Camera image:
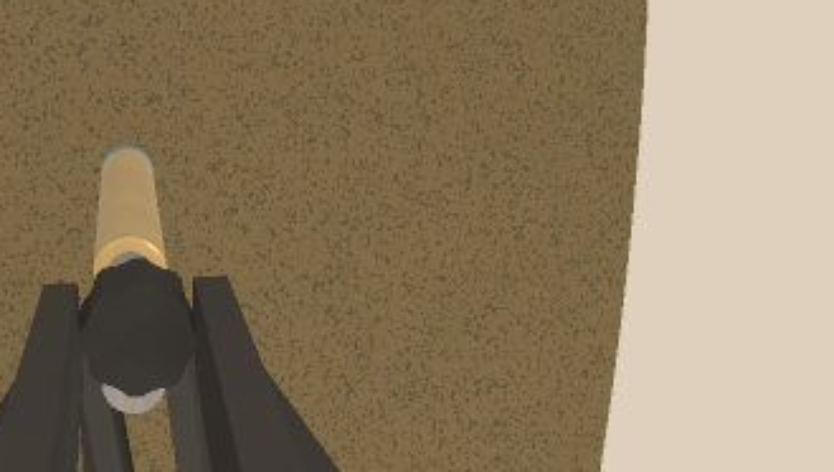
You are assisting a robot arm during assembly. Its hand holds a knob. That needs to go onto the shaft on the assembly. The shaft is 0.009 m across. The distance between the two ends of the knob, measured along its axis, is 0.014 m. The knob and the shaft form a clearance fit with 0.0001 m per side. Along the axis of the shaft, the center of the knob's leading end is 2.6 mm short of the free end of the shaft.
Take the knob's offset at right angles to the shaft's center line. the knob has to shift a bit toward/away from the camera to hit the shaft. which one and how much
away, 12 mm
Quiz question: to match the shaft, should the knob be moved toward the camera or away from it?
Away from it
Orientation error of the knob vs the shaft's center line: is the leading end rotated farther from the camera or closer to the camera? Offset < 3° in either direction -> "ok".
ok
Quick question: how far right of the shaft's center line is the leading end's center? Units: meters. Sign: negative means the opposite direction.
0.001
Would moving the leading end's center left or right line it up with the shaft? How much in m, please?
left, 0.001 m
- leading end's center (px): (136, 310)
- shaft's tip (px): (133, 384)
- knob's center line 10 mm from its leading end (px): (137, 332)
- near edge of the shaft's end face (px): (132, 355)
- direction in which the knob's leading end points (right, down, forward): [0.01, -0.22, 0.98]
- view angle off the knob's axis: 17°
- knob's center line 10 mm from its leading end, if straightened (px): (137, 332)
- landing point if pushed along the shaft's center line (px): (136, 304)
